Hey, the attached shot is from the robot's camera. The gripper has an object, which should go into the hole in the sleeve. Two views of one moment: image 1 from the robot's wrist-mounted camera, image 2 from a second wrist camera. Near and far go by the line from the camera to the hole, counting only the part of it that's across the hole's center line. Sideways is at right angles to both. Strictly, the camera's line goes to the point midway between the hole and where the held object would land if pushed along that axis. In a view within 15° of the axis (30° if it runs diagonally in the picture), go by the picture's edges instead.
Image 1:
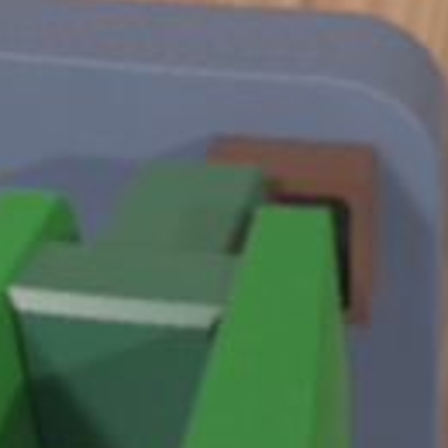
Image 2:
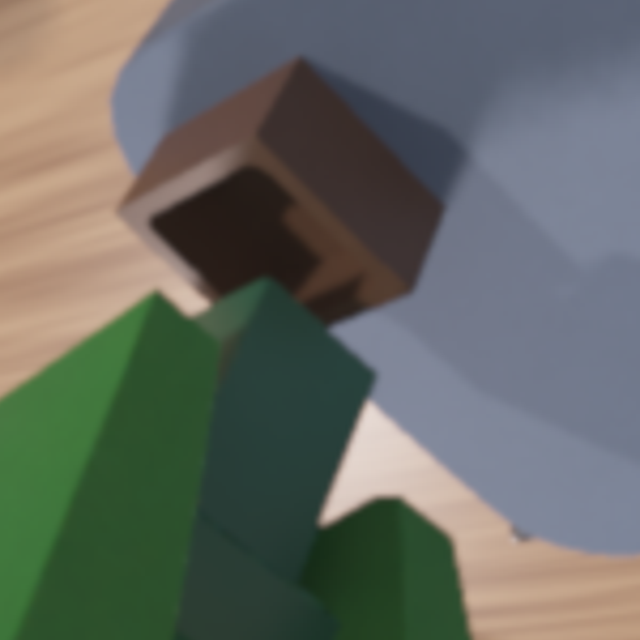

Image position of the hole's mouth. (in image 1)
(282, 252)

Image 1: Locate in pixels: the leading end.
(205, 216)

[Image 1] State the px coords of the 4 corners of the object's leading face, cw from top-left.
(140, 157), (262, 164), (270, 272), (152, 264)

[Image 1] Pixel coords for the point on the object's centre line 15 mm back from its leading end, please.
(164, 307)

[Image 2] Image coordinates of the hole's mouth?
(259, 253)

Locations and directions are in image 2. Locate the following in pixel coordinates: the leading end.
(276, 350)

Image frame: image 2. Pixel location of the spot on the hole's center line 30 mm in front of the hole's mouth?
(68, 631)

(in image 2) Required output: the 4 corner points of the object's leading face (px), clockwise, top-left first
(174, 323), (269, 275), (382, 376), (282, 417)

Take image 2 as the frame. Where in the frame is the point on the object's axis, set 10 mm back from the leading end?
(223, 463)

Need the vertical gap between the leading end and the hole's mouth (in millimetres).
1.8

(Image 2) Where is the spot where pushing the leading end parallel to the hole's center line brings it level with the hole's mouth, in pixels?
(284, 332)

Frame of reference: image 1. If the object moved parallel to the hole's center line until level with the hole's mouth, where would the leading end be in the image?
(210, 207)

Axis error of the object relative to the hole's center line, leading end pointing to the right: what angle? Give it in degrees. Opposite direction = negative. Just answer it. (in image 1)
0.0

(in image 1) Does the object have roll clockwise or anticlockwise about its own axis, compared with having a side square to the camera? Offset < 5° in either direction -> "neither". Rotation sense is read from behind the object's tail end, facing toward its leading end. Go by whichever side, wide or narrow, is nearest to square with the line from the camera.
anticlockwise

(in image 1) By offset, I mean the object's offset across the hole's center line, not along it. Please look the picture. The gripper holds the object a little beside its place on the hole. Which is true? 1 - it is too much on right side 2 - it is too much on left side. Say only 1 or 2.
2

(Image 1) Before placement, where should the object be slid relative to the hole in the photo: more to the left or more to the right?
It should be slid more to the right.

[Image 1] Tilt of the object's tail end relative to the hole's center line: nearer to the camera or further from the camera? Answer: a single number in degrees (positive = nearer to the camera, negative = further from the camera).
0.0

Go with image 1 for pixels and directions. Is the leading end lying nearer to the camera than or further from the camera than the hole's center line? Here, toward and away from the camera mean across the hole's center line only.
nearer
